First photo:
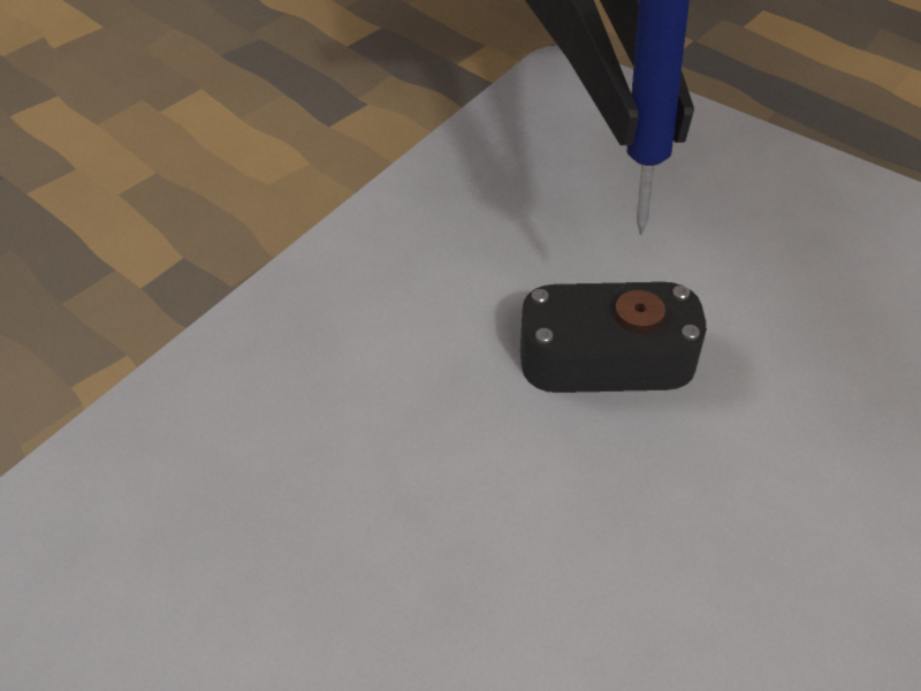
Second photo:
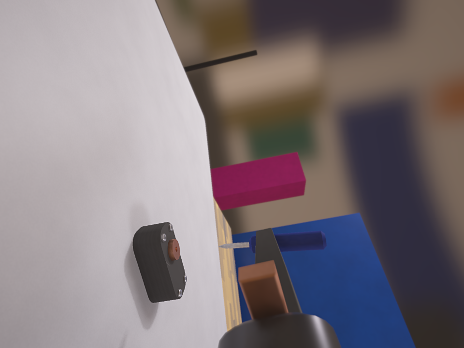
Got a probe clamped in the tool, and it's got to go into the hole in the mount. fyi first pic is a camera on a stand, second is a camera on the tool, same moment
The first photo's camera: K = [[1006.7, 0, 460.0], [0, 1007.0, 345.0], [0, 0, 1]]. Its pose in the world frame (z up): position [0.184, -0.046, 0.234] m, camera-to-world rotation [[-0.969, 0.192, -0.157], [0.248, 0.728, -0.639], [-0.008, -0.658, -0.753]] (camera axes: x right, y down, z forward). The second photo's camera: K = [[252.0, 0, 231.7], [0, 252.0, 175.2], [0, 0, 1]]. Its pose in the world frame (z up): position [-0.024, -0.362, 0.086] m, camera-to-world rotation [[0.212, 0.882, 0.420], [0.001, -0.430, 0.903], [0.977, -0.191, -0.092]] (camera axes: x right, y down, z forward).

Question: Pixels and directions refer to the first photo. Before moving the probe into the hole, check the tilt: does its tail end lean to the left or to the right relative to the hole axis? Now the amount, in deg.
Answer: 3.4° left

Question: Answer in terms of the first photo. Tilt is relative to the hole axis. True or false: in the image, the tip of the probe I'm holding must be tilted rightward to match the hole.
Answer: False

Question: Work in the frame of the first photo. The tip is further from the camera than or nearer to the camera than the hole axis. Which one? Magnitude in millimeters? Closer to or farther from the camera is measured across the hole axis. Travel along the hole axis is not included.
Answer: 2 mm nearer

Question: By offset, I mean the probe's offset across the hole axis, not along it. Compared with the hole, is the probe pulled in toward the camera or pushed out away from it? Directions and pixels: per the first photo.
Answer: Pulled in

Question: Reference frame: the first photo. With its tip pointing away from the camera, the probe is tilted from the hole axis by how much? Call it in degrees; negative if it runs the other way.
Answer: -9.9
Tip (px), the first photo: (640, 234)
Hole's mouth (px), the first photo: (640, 307)
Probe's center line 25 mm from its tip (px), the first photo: (649, 149)
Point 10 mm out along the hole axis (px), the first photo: (645, 283)
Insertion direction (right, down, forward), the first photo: [0.01, 0.66, 0.75]
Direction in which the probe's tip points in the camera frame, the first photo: [0.03, 0.78, 0.62]
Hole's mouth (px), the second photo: (176, 249)
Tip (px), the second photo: (218, 246)
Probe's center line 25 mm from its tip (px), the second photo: (254, 244)
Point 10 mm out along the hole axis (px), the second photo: (190, 246)
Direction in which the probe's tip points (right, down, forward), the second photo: [-0.95, 0.14, 0.26]
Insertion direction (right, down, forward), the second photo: [-0.98, 0.19, 0.09]
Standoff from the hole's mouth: 29 mm
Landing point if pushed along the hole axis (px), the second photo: (177, 253)
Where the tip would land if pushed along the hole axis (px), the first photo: (628, 309)

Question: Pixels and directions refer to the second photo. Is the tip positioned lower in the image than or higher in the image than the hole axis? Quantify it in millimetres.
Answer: 3 mm lower
